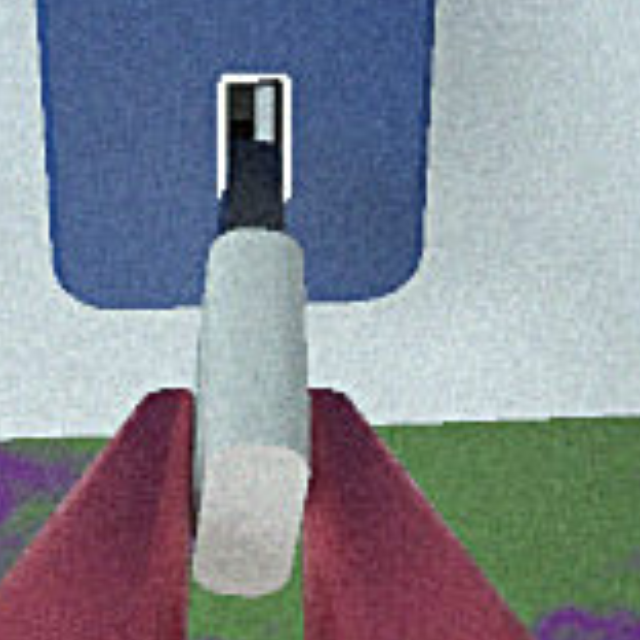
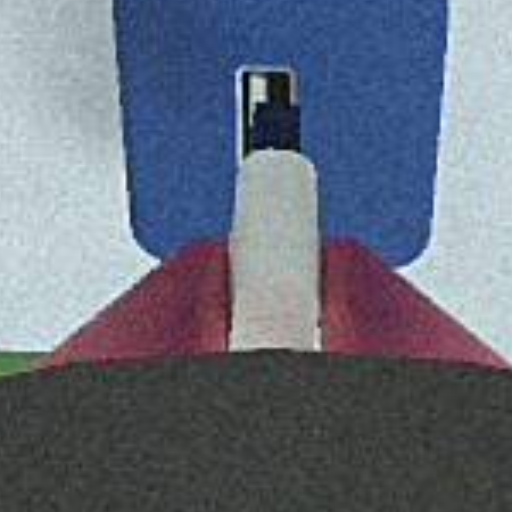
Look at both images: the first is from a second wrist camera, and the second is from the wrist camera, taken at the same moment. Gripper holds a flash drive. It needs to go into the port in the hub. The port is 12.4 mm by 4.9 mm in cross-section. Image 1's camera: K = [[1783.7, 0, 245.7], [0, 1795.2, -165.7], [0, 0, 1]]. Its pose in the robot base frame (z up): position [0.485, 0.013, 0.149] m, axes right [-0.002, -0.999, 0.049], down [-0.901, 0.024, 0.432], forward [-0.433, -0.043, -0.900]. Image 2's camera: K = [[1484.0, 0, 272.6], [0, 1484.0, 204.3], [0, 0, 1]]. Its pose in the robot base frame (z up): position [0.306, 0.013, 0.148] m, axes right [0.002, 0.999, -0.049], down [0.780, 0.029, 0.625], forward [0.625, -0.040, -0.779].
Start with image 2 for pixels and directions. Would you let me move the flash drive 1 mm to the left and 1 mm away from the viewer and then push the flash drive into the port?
Not yet. Tilt the flash drive's rear end 2 degrees to the left and 6 degrees away from the viewer, pivoting on its leading end. Turn it 6 degrees anticlockwise, as seen from its rear end. Then make that move, and guide it straight in.
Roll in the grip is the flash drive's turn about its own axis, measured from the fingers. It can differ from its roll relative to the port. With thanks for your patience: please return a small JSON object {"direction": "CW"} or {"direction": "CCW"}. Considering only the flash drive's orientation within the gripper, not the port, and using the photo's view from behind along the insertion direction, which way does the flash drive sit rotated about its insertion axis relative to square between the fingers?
{"direction": "CW"}
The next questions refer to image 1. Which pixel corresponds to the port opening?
(254, 140)
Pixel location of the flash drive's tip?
(248, 193)
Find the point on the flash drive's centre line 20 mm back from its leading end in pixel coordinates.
(249, 383)
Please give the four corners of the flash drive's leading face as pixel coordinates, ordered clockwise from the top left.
(229, 135), (284, 140), (267, 249), (214, 244)
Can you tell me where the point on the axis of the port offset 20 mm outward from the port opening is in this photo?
(269, 295)
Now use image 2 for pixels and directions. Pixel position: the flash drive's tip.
(270, 154)
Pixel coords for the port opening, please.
(265, 120)
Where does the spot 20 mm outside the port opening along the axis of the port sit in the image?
(254, 245)
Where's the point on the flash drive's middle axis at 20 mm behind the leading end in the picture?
(270, 270)
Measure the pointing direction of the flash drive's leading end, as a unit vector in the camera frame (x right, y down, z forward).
[0.00, -0.55, 0.84]
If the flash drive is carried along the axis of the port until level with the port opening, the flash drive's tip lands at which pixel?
(274, 116)
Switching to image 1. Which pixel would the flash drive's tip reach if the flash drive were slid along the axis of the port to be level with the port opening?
(244, 146)
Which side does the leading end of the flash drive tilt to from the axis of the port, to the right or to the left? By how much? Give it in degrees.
3 degrees right
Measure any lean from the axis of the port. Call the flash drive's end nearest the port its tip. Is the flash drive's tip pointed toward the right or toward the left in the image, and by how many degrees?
Toward the right, 3°
